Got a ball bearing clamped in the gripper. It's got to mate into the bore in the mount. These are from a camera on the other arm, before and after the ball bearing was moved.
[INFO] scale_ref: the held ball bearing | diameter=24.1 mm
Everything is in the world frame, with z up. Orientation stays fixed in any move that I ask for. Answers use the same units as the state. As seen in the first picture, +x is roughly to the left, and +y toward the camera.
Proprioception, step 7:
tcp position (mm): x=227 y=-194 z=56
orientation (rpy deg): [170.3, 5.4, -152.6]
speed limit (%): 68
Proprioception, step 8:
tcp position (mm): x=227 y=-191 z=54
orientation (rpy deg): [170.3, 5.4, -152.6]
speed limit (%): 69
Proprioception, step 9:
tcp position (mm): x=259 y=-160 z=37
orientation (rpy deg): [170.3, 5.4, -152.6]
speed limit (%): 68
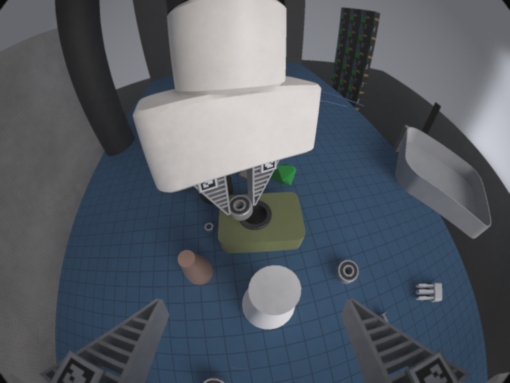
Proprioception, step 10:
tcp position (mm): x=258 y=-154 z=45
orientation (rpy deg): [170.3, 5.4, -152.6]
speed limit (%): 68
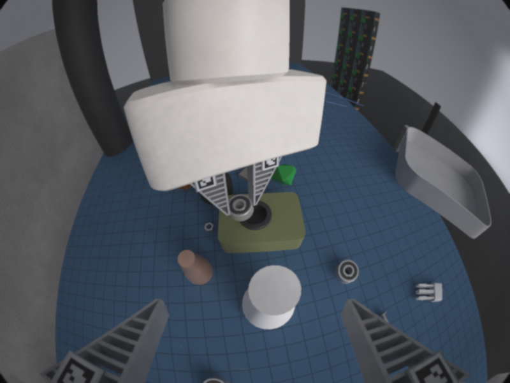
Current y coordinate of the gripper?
-154 mm
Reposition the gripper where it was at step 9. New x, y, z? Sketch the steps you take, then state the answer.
Now at x=258 y=-154 z=45
Move by x=1 y=-6 z=-8
x: 258 + 1 = 259
y: -154 - 6 = -160
z: 45 - 8 = 37
Answer: x=259 y=-160 z=37
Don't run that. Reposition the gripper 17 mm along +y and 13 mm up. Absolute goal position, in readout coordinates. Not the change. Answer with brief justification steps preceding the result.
Now at x=258 y=-154 z=45
Move by x=0 y=17 z=13
x: 258 + 0 = 258
y: -154 + 17 = -137
z: 45 + 13 = 58
Answer: x=258 y=-137 z=58
